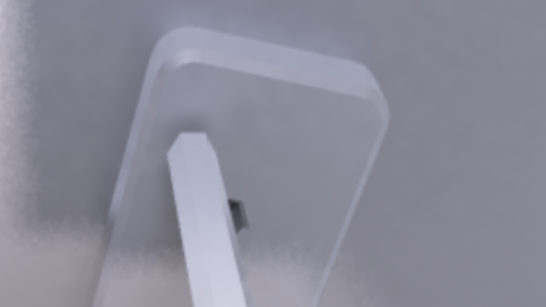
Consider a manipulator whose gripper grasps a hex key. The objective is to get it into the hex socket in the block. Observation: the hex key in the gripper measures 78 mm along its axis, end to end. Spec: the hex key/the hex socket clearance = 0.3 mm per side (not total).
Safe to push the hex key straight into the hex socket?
Not yet. Twist the hex key 13.2° clockwise, as seen from its tail end. Move the hex key 1.2 mm right and 8.5 mm to the far side. Then guide it straight in.
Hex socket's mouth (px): [218, 223]
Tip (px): [191, 152]
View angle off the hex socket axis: 28.0°
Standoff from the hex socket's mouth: 1.8 mm
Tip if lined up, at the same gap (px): [220, 232]
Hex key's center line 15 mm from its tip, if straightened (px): [206, 230]
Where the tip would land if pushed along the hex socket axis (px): [189, 144]
